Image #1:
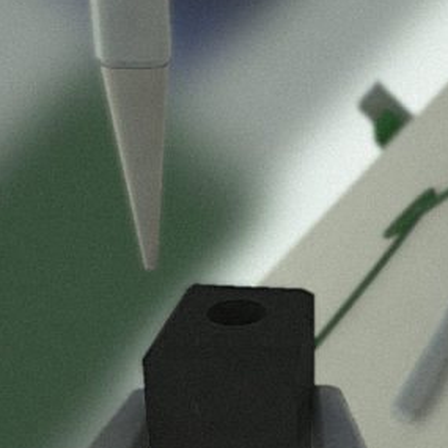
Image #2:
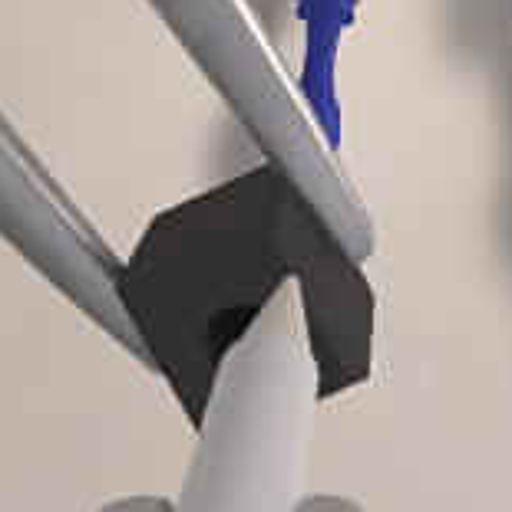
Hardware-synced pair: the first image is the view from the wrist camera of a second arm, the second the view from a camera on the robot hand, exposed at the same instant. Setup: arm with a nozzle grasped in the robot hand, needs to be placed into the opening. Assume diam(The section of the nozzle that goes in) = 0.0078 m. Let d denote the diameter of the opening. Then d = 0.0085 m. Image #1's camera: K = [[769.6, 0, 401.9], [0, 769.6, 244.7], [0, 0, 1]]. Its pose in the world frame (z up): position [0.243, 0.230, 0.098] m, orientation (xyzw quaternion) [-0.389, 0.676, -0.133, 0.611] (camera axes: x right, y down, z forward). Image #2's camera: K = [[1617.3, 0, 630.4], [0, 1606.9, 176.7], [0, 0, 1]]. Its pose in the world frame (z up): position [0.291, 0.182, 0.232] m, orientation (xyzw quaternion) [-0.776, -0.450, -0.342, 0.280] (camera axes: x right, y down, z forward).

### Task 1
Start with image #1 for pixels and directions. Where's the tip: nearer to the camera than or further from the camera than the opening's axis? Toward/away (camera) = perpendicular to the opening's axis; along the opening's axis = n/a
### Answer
Nearer
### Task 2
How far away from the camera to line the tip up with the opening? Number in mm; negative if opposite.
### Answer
3.2
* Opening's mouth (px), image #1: (236, 312)
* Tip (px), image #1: (150, 267)
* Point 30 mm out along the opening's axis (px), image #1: (229, 104)
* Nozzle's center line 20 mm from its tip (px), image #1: (139, 117)
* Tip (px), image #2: (290, 282)
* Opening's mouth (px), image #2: (241, 340)
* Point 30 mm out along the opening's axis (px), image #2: (209, 449)
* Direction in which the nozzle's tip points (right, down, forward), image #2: [-0.13, -0.25, 0.96]
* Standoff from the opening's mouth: 9.1 mm
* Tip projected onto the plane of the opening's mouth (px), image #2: (296, 257)
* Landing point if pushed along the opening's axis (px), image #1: (155, 328)
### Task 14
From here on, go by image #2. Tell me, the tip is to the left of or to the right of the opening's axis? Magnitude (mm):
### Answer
3.5 mm right
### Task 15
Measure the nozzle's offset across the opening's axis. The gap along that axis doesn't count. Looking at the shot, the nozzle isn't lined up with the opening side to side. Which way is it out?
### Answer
Right
